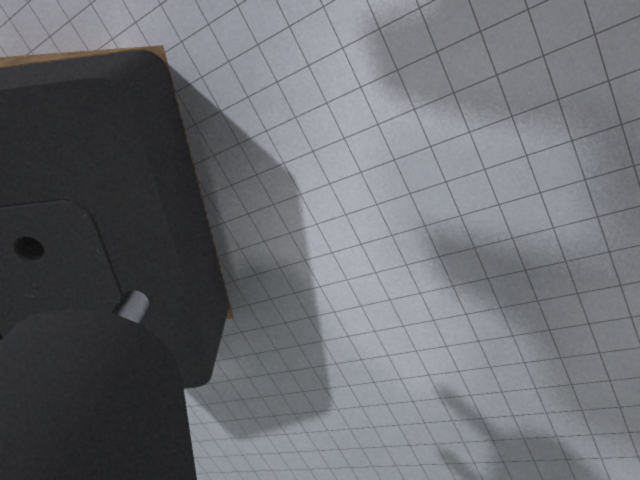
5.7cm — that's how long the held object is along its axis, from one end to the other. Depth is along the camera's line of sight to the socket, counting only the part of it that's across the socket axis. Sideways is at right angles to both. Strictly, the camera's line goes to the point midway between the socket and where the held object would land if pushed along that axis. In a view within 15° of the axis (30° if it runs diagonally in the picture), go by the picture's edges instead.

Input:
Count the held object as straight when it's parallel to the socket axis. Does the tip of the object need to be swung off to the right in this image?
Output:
No.

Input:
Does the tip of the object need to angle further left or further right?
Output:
Further left

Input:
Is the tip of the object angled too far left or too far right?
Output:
Too far right

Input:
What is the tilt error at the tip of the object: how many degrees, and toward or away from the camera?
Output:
3° away from the camera

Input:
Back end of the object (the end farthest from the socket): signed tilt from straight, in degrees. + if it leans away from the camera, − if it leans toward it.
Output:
-3°

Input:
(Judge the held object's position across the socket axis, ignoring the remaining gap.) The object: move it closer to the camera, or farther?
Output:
Farther

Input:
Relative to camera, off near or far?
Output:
Near

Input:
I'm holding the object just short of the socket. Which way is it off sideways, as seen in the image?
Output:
Right.

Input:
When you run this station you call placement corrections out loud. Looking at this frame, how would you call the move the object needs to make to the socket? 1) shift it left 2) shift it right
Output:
1

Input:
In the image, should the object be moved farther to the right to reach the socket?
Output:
No

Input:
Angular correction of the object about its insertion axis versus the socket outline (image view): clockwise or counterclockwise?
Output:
counterclockwise

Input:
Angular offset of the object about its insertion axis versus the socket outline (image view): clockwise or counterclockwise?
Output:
clockwise
